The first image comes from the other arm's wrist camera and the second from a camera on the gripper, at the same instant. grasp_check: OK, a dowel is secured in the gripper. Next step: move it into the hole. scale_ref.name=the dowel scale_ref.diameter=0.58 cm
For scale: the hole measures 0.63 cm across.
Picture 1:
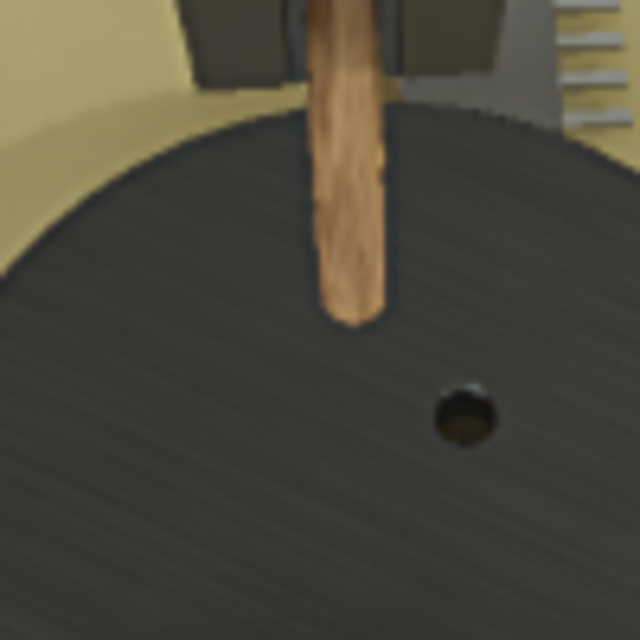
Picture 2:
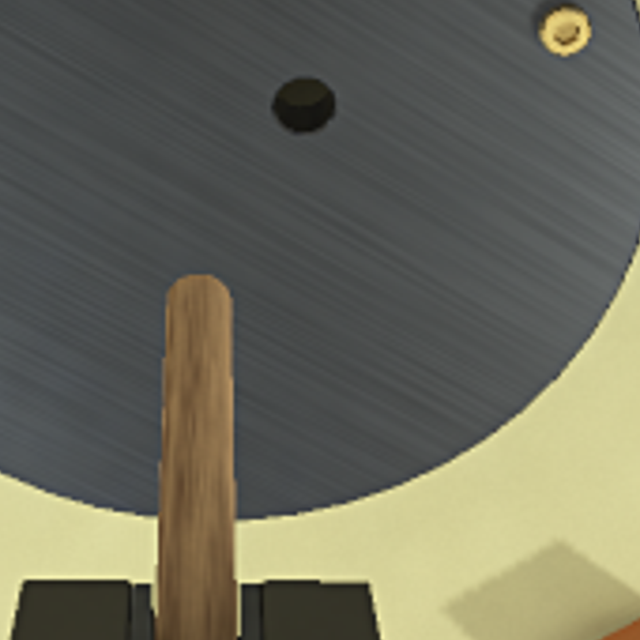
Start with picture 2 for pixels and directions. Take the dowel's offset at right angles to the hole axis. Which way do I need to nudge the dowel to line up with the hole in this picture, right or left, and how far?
Right, 11 mm
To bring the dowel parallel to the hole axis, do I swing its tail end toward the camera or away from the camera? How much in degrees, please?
0 degrees
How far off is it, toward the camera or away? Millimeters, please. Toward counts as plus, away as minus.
-2 mm
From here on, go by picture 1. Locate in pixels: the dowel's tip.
(353, 294)
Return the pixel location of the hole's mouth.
(465, 416)
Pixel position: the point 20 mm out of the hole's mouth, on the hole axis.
(467, 323)
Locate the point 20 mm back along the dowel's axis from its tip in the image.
(348, 182)
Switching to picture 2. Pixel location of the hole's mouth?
(304, 106)
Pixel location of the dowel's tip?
(198, 301)
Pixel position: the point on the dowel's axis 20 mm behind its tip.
(197, 435)
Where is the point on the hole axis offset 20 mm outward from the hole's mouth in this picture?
(313, 201)
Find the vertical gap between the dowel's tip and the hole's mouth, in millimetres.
33 mm
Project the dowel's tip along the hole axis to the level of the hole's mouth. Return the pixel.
(200, 131)
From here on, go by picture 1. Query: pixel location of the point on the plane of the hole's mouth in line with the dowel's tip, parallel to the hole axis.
(361, 450)
